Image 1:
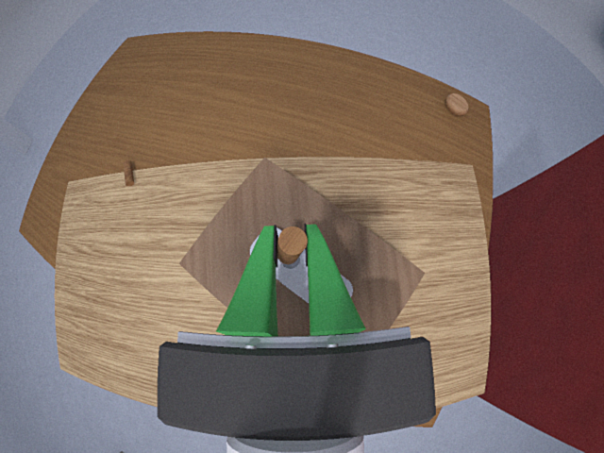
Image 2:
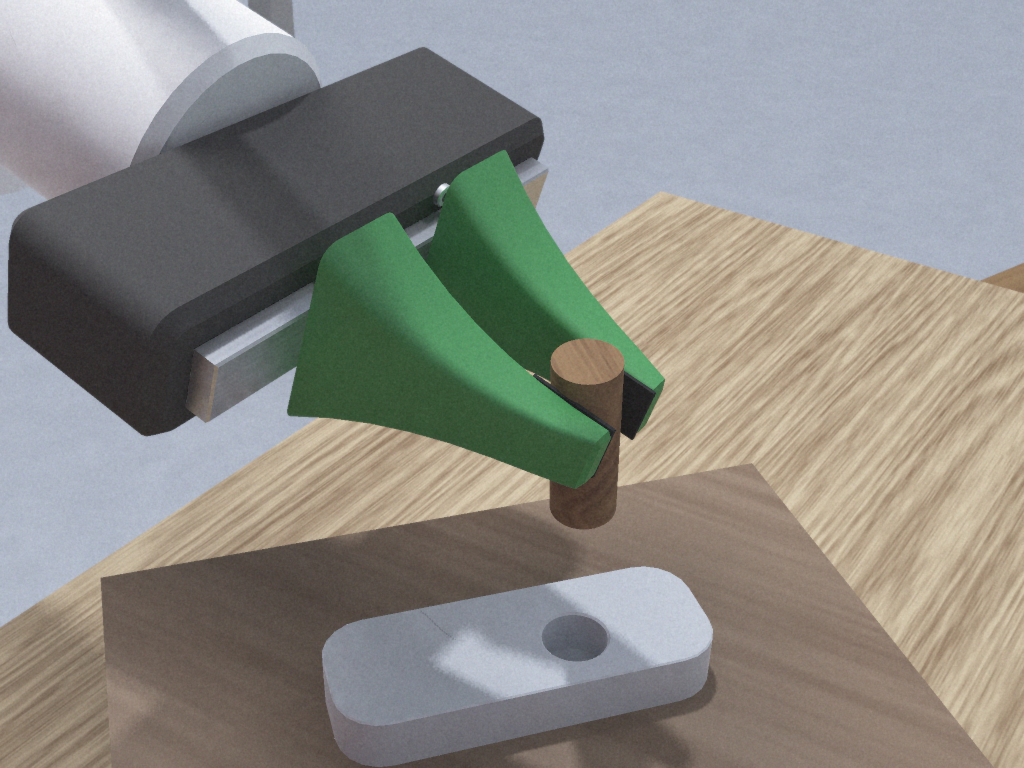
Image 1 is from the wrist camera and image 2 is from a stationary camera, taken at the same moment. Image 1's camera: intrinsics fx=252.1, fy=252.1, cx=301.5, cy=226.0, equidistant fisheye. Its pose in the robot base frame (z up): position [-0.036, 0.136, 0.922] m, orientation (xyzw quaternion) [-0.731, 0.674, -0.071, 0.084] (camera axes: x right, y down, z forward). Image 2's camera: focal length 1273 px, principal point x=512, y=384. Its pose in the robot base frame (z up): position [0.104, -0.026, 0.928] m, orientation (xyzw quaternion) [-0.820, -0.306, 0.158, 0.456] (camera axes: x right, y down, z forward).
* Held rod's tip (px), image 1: x=287, y=253
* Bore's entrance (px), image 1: x=290, y=259
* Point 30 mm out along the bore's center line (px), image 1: x=287, y=255
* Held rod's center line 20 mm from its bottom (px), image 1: x=290, y=247
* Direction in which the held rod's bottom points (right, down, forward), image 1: [-0.12, 0.27, 0.96]
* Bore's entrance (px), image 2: x=574, y=636
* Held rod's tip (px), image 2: x=582, y=505
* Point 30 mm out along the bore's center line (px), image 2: x=581, y=531
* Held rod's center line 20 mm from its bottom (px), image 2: x=585, y=434
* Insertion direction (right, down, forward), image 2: [-0.02, 0.85, 0.53]
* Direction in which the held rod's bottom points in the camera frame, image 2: [0.01, 0.77, 0.64]
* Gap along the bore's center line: 37.4 mm
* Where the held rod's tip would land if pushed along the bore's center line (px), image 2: x=574, y=637
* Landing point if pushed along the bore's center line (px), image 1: x=290, y=258

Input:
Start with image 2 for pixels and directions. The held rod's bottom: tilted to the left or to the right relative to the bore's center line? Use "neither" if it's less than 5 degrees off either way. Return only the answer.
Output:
neither

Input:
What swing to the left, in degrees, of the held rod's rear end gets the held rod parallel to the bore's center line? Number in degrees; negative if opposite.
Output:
-1

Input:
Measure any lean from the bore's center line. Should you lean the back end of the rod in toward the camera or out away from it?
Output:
away

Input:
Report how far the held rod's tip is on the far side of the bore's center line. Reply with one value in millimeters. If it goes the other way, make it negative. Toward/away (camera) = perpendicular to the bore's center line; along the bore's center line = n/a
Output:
-0.5

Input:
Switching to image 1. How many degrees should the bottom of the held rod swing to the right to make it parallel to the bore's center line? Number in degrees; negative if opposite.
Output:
7

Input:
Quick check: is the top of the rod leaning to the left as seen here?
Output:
No.
